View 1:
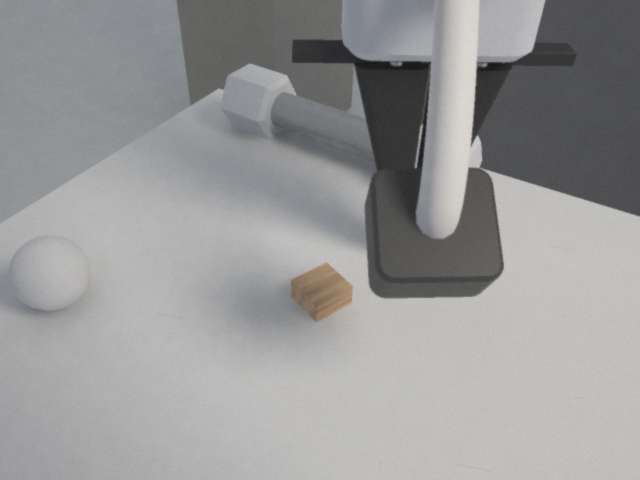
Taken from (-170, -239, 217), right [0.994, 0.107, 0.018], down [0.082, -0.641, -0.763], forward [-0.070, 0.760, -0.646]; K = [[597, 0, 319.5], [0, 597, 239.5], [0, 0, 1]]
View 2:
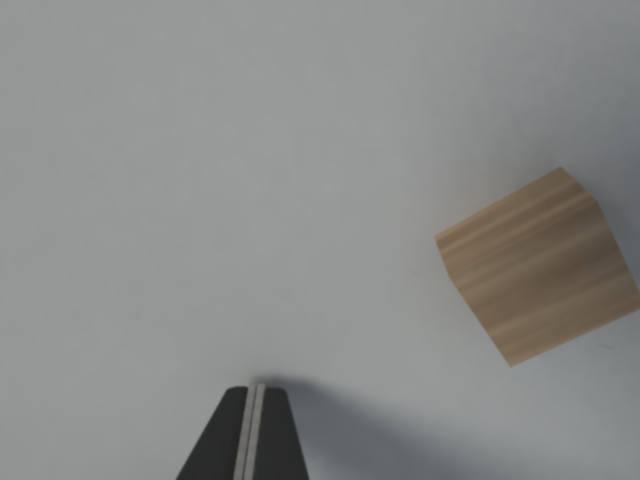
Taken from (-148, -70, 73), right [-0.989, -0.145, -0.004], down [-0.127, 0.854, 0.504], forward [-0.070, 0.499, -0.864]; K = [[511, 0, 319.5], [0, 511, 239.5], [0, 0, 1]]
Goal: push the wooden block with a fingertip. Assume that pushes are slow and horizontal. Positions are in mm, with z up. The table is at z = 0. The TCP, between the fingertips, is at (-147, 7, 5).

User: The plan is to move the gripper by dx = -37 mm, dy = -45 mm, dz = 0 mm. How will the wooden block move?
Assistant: It slides, and turns clockwise by about 50° (seen from above).

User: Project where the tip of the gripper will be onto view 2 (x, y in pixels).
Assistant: (523, 225)

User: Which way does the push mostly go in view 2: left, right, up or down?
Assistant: right

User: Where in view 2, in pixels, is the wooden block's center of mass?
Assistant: (534, 269)
